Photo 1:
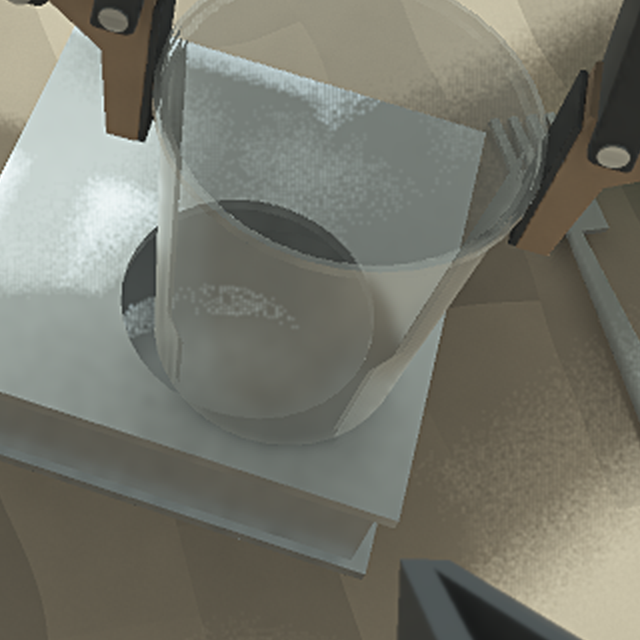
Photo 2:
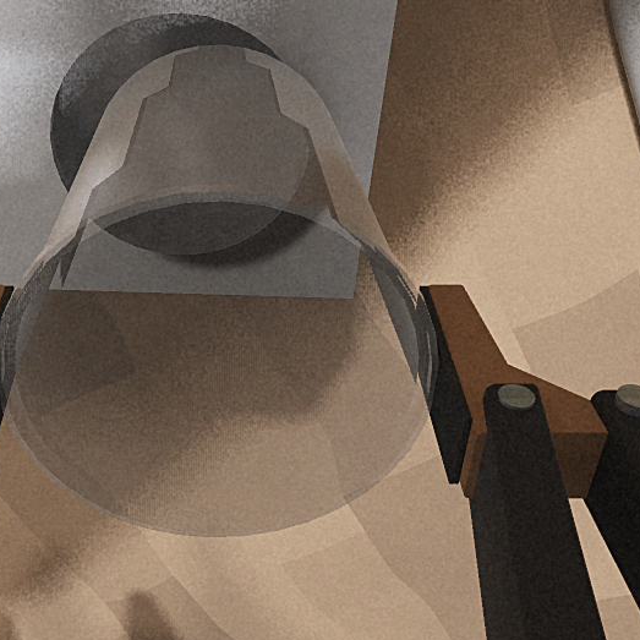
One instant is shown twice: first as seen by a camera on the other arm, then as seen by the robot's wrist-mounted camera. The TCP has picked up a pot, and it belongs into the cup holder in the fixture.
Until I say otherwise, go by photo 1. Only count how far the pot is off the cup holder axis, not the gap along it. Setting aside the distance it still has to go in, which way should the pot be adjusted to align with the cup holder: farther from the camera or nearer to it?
Farther
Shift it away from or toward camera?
Away
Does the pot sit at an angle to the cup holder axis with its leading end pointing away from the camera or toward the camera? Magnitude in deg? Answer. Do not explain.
0°
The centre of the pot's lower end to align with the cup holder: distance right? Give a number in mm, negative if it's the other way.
-7.5
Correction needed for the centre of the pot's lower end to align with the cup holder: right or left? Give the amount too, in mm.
Left, 7.5 mm
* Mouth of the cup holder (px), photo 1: (248, 303)
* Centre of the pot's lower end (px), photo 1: (278, 331)
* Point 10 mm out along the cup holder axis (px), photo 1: (256, 277)
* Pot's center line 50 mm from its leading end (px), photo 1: (326, 185)
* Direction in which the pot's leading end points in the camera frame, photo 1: [-0.11, 0.55, 0.83]
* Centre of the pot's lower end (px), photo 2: (216, 166)
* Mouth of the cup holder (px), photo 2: (180, 144)
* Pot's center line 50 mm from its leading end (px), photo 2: (216, 303)
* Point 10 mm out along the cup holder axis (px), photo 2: (178, 166)
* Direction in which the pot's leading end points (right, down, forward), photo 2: [0.00, -0.59, 0.81]
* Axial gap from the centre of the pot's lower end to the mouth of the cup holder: 0.1 mm
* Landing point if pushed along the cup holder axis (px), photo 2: (216, 165)
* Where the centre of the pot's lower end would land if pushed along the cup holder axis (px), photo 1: (278, 332)
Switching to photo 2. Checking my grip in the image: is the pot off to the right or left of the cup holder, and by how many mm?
Right, 7.6 mm
